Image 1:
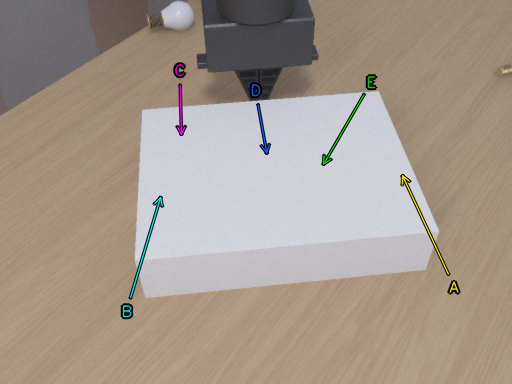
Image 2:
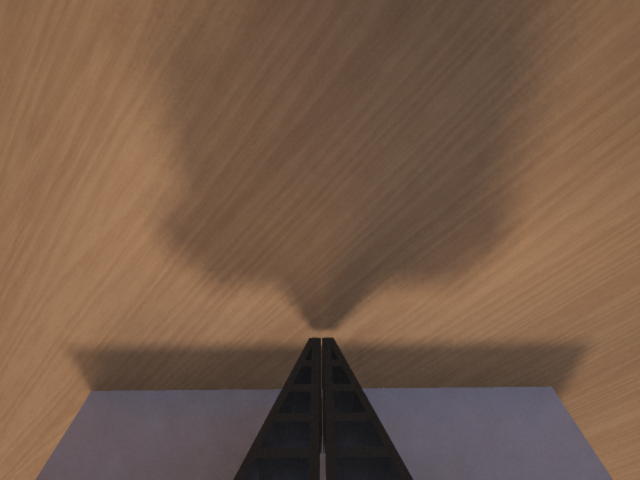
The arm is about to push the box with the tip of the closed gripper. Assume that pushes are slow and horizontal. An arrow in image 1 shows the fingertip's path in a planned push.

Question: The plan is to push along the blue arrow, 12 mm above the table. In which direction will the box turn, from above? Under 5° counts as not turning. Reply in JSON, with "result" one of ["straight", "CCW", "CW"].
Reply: {"result": "straight"}

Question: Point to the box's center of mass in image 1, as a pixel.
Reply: [273, 184]
